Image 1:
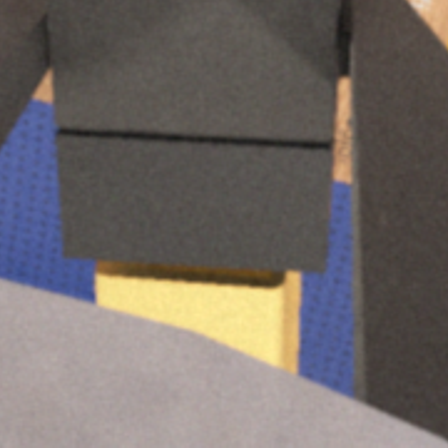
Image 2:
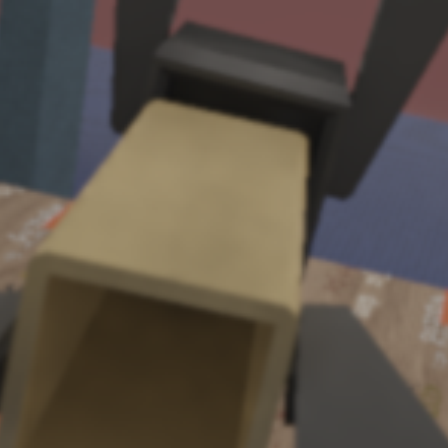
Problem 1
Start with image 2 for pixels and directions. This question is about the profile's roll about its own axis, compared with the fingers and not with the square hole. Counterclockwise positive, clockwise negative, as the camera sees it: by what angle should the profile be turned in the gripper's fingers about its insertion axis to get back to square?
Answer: 11°
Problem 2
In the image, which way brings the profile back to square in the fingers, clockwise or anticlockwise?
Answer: anticlockwise
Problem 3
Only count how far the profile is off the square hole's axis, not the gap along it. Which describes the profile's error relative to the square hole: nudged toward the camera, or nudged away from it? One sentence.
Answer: It's nudged away from the camera.
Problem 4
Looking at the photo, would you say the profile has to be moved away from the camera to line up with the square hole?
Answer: No
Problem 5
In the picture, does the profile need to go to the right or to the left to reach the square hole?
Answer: It needs to go to the right.
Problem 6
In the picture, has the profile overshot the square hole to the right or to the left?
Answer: It has overshot to the left.
